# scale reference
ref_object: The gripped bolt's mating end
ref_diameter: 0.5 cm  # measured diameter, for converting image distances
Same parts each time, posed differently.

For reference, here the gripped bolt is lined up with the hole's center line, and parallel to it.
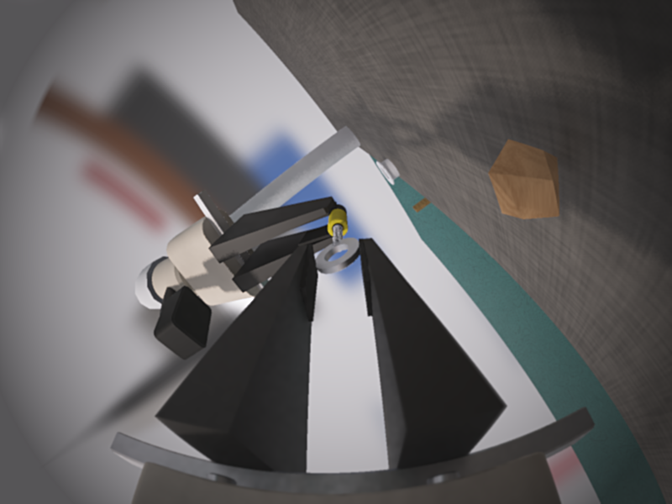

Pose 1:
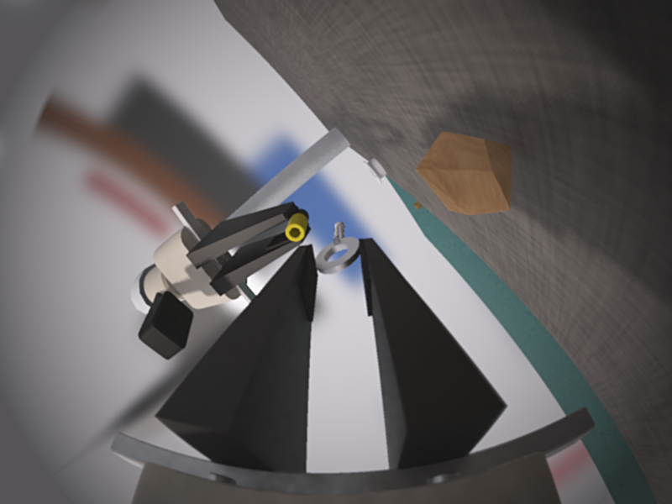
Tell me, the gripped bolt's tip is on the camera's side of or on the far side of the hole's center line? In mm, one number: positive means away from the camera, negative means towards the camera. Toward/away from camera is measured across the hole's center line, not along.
-9.7
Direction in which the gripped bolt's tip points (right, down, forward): [0.05, -0.54, 0.84]

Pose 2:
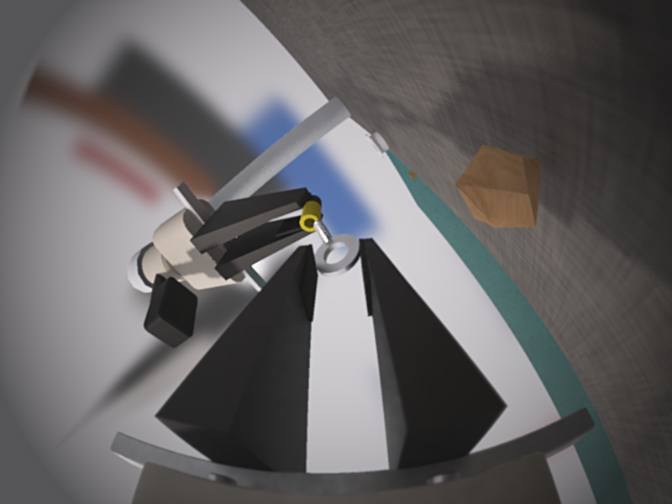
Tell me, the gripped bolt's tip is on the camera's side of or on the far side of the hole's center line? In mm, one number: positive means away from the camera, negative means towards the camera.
-1.6
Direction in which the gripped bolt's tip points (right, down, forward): [-0.34, -0.55, 0.76]

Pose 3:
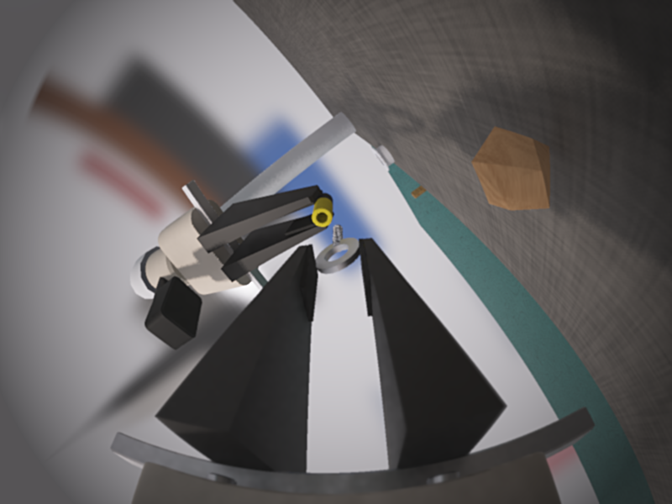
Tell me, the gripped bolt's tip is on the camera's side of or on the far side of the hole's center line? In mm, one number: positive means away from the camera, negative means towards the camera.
5.3
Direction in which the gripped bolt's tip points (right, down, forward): [0.01, -0.48, 0.88]
